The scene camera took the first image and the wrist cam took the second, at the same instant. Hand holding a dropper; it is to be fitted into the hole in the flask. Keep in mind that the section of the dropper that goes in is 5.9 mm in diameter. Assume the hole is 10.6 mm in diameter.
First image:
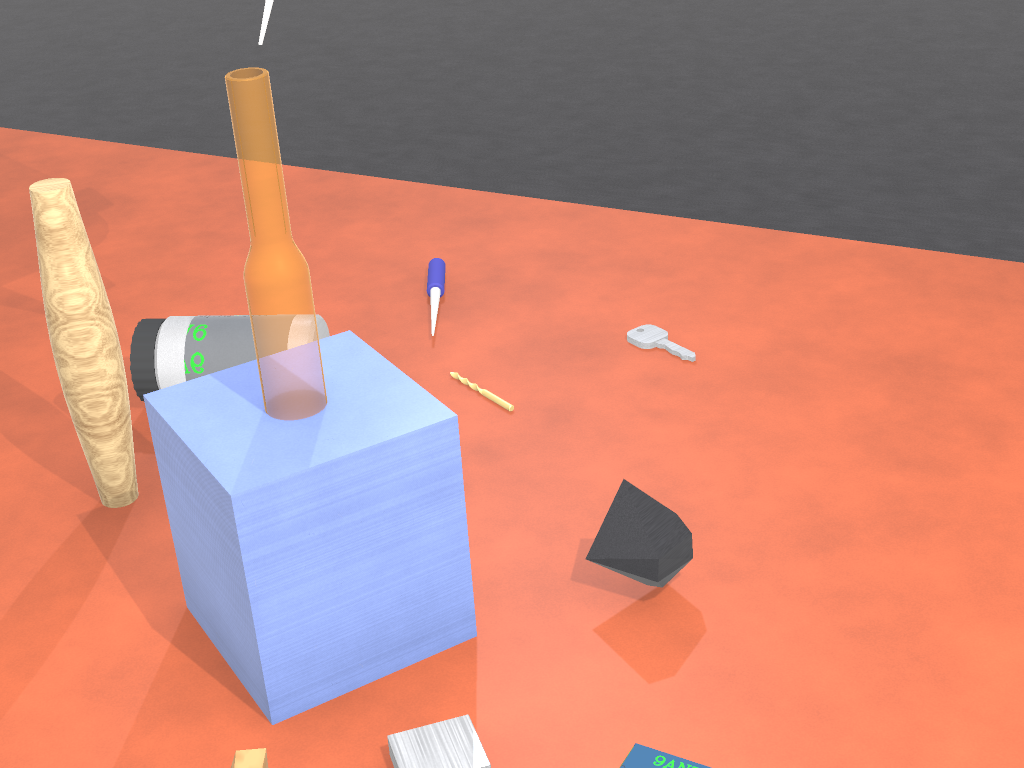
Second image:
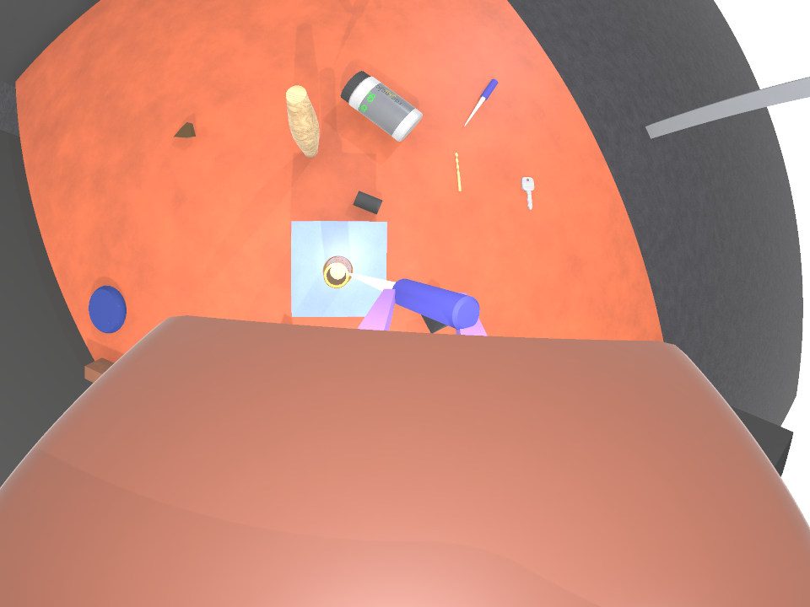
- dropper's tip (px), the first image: [260, 44]
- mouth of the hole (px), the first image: [246, 73]
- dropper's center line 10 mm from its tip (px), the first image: [266, 13]
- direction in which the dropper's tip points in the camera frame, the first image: [-0.27, 0.89, 0.36]
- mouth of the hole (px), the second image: [336, 275]
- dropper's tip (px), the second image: [348, 273]
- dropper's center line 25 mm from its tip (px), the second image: [368, 280]
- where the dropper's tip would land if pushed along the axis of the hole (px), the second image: [348, 273]
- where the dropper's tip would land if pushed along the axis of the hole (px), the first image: [263, 68]
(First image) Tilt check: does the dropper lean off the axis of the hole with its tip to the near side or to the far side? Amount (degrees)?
3° to the near side
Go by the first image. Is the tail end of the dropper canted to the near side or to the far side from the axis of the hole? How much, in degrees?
3° to the far side
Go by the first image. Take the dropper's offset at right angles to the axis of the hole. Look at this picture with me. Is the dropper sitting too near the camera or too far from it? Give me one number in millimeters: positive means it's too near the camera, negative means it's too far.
-3 mm
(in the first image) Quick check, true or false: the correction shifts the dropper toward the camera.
True
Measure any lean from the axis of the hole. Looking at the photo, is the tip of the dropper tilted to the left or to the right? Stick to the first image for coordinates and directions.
To the left.
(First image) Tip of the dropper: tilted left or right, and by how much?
Left by 20°
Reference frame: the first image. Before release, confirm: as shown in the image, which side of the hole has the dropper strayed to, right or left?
Right
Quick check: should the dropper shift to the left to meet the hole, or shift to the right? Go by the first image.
It should shift to the left.
